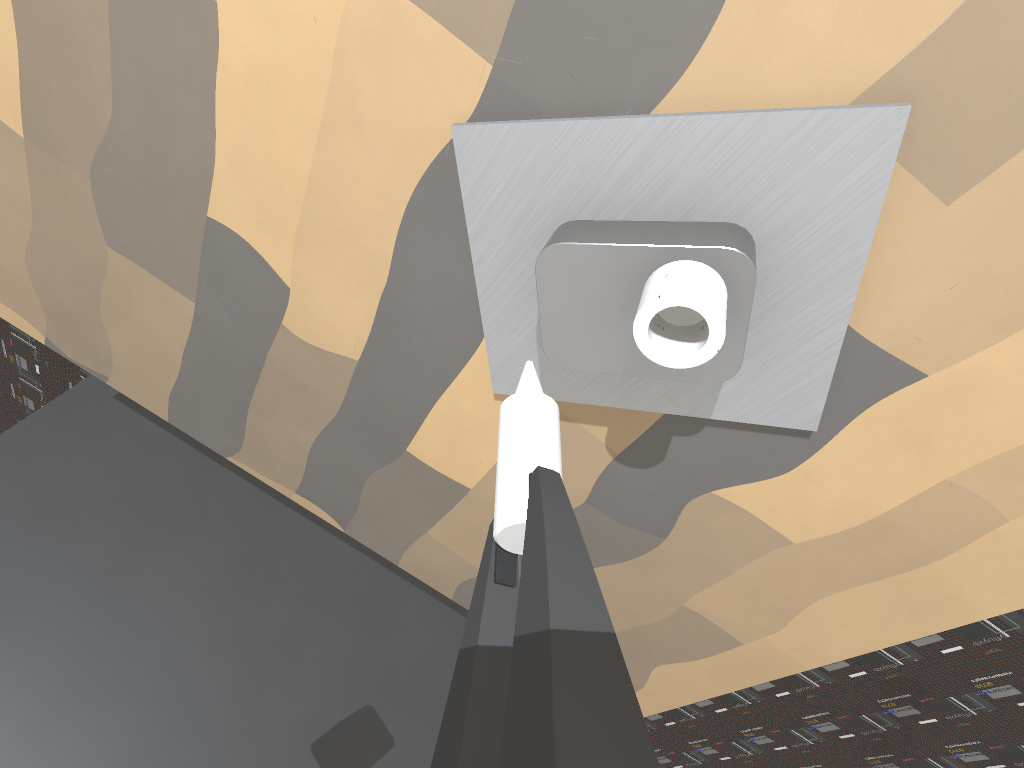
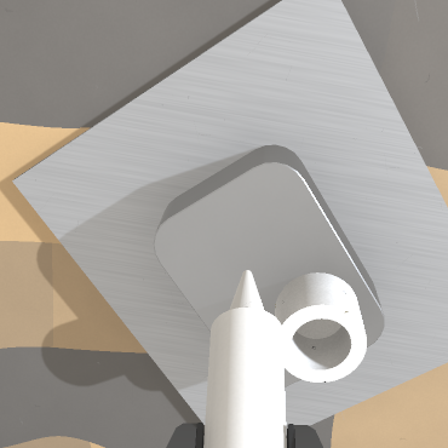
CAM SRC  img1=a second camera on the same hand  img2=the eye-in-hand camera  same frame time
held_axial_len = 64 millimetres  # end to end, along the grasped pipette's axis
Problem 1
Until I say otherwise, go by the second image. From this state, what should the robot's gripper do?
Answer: Tilt the grasped pipette's back end 18.1° closer to the camera, pivoting on its tip. Move the grasped pipette 20.8 mm right and 39.6 mm farther from the camera. Then push it straight in.
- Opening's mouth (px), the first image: (678, 332)
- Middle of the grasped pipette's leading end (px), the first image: (529, 363)
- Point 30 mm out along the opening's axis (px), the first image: (668, 384)
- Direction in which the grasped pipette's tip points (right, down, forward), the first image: [0.02, -0.71, 0.71]
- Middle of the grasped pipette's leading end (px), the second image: (247, 273)
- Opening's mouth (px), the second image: (321, 344)
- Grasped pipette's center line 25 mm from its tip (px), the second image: (246, 342)
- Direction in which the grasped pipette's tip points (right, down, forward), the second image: [0.02, -0.71, 0.71]
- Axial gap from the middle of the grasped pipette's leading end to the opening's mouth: 25.7 mm
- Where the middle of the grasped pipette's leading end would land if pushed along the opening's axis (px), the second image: (249, 237)
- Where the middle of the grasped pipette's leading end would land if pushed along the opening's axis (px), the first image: (549, 323)
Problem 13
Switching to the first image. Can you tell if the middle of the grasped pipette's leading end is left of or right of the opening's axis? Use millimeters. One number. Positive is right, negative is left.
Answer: -42.8
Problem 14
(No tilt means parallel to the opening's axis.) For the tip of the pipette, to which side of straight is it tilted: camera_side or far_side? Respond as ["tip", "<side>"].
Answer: ["tip", "camera_side"]
